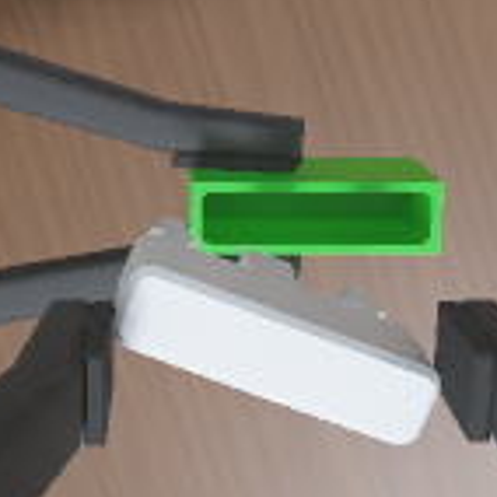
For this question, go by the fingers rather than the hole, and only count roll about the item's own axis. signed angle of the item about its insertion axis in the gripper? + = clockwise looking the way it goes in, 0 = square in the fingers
+21.0°

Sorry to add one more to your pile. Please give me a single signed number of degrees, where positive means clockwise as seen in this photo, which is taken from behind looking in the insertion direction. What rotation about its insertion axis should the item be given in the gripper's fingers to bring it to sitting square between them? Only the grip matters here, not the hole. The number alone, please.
-21.0

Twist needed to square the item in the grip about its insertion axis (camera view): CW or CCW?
CCW

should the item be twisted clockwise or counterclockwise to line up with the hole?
counterclockwise

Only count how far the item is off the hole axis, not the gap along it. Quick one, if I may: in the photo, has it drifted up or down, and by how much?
Down, 5.1 mm

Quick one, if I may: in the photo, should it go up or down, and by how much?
Up, 5.1 mm

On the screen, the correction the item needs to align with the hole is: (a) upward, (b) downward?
(a) upward

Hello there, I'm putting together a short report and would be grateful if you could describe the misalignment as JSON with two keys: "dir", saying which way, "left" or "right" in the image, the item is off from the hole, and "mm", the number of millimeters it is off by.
{"dir": "left", "mm": 10.1}

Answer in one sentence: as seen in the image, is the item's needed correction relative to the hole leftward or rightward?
Its needed correction is rightward.
